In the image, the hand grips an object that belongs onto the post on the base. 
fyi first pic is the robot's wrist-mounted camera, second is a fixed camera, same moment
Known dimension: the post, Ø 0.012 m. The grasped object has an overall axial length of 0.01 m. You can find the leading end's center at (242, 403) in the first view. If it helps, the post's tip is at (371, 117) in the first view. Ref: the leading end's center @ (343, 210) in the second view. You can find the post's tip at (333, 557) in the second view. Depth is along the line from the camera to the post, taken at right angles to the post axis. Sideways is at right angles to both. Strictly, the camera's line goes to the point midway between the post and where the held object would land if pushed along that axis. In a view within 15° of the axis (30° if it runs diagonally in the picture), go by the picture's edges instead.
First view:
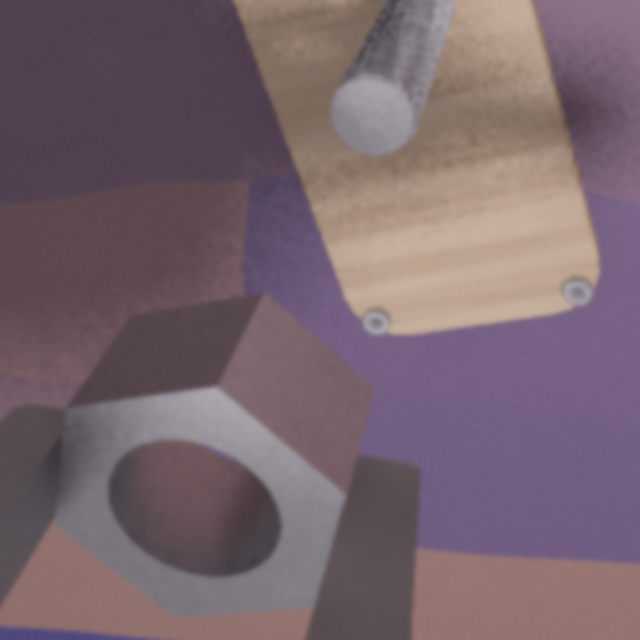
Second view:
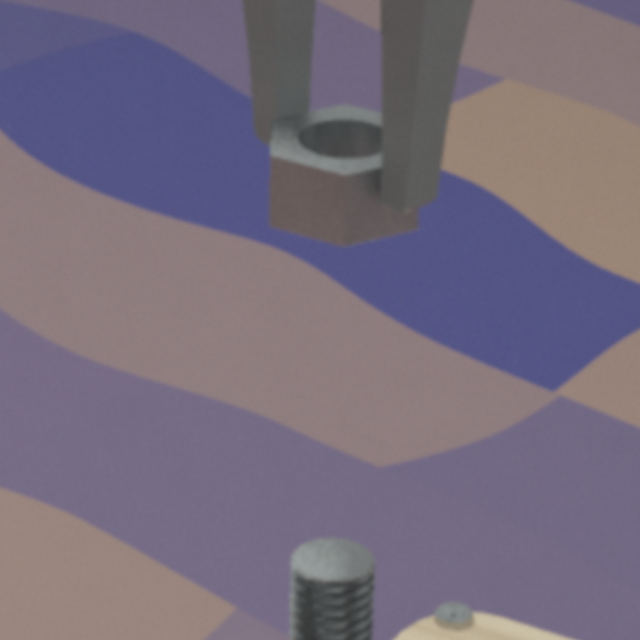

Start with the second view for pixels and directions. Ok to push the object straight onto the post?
Yes. It's lined up and straight, so push it straight on.
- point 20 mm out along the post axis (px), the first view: (337, 194)
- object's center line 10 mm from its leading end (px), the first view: (194, 508)
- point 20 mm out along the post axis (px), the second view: (337, 430)
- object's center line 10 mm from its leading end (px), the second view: (345, 140)
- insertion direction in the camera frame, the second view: [-0.01, 0.85, 0.53]
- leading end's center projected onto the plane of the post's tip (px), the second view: (332, 558)
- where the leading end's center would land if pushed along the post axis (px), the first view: (371, 117)
